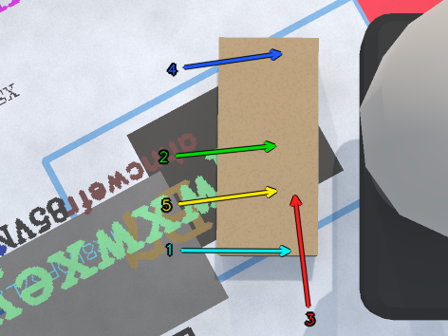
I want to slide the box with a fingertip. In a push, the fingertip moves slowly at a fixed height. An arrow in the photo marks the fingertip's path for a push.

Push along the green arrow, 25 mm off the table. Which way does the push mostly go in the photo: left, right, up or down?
right

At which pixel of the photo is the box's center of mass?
[268, 150]

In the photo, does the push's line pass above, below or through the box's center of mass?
Through it

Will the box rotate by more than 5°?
No
